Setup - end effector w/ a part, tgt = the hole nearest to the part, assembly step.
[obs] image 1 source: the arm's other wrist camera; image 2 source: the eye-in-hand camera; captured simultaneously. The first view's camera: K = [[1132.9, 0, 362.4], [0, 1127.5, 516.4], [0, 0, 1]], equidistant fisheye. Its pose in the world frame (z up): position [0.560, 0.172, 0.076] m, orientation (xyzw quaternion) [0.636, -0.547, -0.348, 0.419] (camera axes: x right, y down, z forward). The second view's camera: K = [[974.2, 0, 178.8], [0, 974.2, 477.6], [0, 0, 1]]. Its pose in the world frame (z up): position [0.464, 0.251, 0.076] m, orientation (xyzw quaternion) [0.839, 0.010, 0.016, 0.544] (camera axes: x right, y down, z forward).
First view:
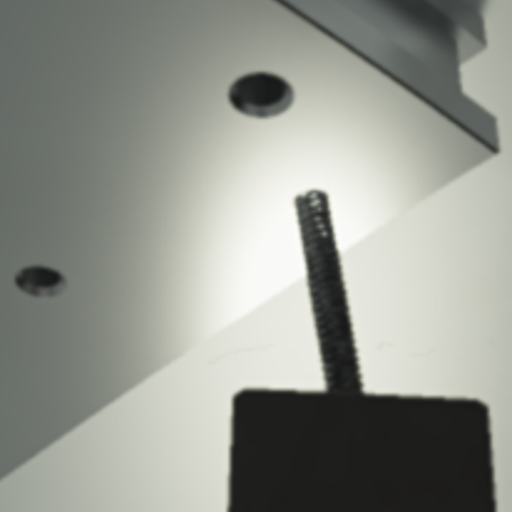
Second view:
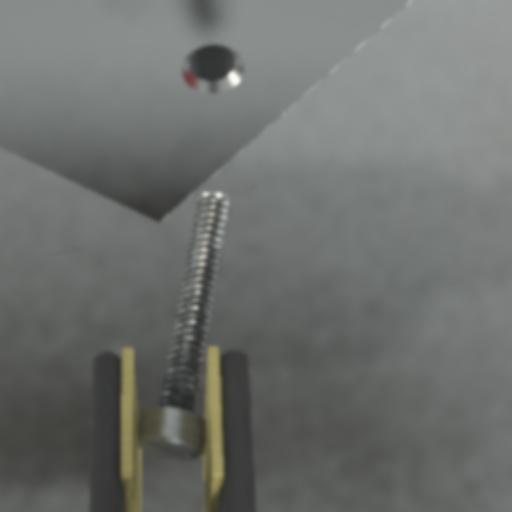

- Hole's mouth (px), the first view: [261, 95]
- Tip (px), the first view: [310, 196]
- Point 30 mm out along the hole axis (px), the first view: [250, 321]
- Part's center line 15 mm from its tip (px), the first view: [334, 331]
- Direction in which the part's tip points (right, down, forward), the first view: [-0.17, -0.96, 0.20]
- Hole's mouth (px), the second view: [212, 69]
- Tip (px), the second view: [215, 200]
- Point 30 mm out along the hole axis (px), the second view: [221, 285]
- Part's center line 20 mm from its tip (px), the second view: [185, 361]
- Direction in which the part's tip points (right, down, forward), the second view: [0.17, -0.96, 0.23]
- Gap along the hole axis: 14.3 mm
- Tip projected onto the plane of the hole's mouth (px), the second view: [211, 105]
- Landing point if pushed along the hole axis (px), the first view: [312, 98]

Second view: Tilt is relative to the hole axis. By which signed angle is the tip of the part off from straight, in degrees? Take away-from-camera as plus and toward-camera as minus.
-10°

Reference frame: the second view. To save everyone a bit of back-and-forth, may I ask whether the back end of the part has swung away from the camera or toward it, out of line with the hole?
Away

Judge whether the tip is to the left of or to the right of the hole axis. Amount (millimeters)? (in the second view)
0.3 mm left

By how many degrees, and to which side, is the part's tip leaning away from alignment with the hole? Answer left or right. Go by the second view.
12 degrees, right

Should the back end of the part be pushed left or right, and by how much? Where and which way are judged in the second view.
Right, 12°

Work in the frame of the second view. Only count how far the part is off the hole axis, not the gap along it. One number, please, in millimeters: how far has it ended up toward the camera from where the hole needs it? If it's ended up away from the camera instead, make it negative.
-5.5 mm
